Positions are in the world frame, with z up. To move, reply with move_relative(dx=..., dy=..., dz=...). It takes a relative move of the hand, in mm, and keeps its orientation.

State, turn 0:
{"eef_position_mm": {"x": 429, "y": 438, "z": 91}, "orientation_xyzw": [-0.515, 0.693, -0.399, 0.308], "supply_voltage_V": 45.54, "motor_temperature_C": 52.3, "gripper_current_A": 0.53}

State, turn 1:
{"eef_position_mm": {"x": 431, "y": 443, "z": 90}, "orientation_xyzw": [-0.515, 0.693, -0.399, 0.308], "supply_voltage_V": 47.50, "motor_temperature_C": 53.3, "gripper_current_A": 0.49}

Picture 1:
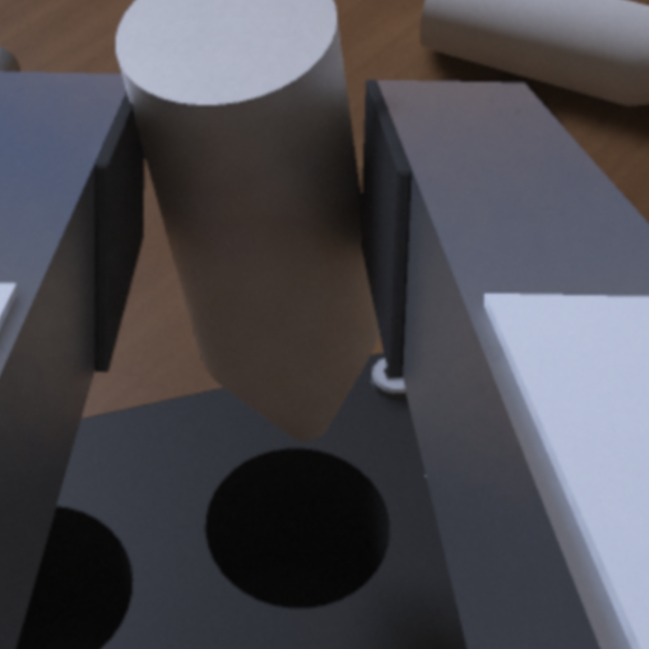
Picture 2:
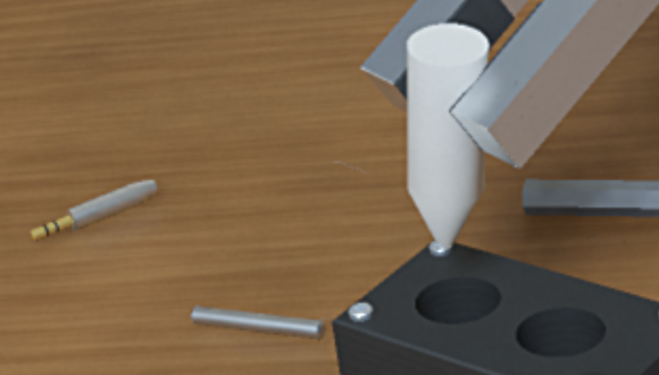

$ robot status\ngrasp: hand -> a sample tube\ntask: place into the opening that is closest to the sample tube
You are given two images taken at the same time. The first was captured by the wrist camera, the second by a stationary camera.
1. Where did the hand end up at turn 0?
{"x": 429, "y": 438, "z": 91}
